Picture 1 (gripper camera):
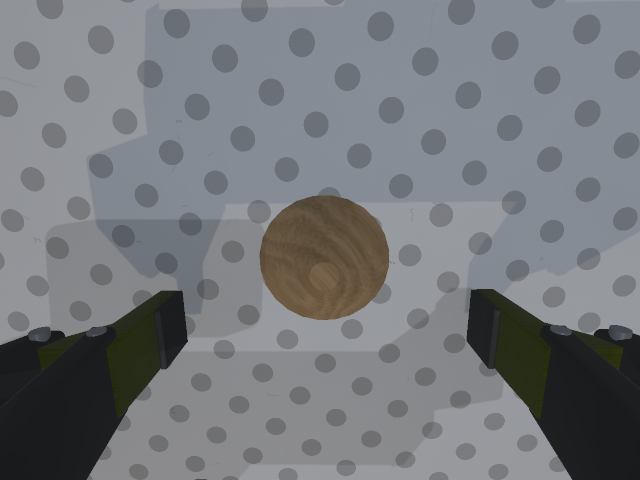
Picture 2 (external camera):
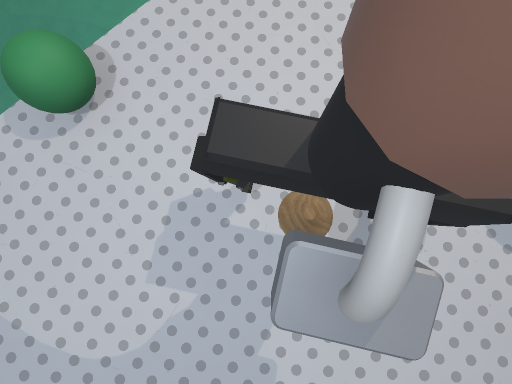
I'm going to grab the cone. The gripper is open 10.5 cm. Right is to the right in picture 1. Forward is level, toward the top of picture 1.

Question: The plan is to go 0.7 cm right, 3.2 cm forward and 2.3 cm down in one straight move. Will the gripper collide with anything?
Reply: Yes
